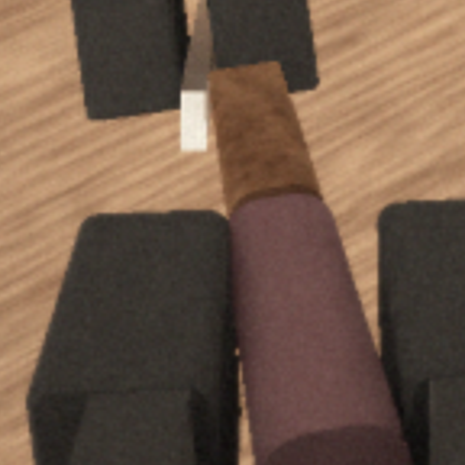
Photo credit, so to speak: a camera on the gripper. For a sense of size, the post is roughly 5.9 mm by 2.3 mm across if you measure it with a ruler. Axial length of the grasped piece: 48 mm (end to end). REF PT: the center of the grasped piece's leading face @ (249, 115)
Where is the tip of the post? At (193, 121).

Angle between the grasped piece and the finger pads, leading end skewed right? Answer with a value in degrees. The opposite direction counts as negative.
-7

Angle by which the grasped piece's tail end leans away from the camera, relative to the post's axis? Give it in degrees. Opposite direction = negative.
-1

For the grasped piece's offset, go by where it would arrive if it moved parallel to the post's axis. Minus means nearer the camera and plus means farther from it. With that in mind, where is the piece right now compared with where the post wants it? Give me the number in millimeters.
-1 mm

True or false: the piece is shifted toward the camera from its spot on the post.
True

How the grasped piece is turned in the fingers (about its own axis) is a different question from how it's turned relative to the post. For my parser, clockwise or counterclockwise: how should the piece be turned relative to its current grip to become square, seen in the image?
clockwise

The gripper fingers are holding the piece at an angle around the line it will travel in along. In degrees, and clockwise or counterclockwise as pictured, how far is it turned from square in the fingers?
4 degrees, counterclockwise

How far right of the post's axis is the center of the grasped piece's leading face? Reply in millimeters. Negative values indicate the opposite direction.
5

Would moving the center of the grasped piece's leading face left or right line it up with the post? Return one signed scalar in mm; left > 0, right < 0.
5

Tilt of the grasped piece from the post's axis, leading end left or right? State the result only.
left
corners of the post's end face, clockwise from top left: (180, 92), (205, 92), (206, 150), (180, 149)
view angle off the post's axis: 27 degrees

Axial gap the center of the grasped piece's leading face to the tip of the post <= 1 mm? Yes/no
yes
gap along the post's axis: 1 mm
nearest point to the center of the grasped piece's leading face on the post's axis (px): (192, 124)
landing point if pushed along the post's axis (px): (249, 112)
